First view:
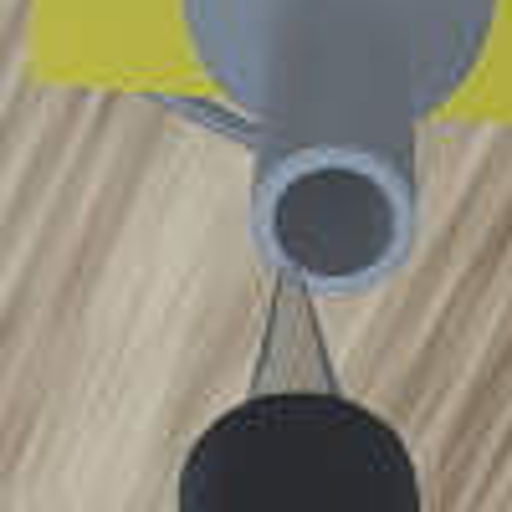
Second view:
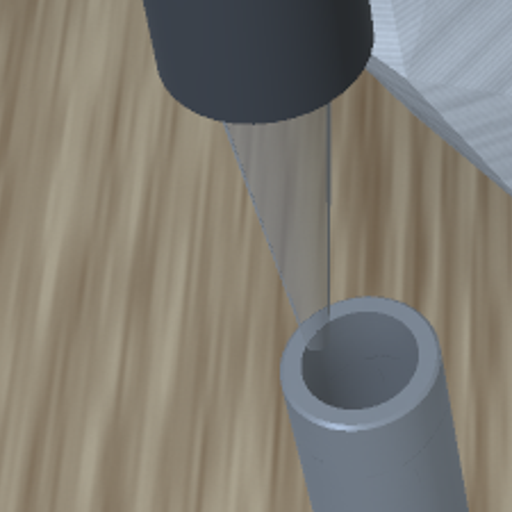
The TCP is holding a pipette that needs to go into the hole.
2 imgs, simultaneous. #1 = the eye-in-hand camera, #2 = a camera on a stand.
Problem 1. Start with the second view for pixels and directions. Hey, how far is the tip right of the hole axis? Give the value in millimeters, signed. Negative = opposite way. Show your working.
Tip at x=317, y=341, hole at x=360, y=359
Gap along the axis ≈ 7.9 mm
Pushed straight in, it lands at x=327, y=387
Its miss has a component of 37.4 px left
Scale that way ≈ 10.05 px/mm
Offset = 37.4 / 10.05 = 3.7 mm
So: -3.7
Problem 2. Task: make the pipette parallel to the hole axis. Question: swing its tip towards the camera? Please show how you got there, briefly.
If it were straight, the pipette would be seen about 36° from end-on
It's seen about 39° from end-on
Its back end leans 39 - 36 = 3° away from the camera, so its tip points towards the camera
So: No
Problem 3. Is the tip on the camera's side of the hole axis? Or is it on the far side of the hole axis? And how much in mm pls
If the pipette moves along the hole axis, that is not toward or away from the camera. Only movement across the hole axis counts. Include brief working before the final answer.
The second view: tip at x=317, y=341, hole at x=360, y=359
The first view: tip at x=290, y=274, hole at x=333, y=222
Let g be the gap along the axis, d the offset away from the second view's camera, and s the offset to the right in the second view
s ≈ -3.7 mm
In the second view it looks 2.7 mm out along the axis: 0.59 g + 0.81 d + 0.01 s = 2.7
In the first view it looks 5.0 mm out along the axis: 0.44 g - 0.88 d + 0.15 s = 5.0
Solving: g = 7.9 mm, d = -2.4 mm
So: 2.4 mm to the camera's side
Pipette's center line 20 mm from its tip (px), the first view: x=293, y=371
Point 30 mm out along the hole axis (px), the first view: x=330, y=376
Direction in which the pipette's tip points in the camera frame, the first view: [-0.06, -0.44, 0.90]
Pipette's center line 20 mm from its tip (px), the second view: x=294, y=207
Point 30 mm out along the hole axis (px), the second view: x=321, y=175
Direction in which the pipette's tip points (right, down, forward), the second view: [-0.01, 0.75, 0.66]
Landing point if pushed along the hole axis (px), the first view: x=292, y=237
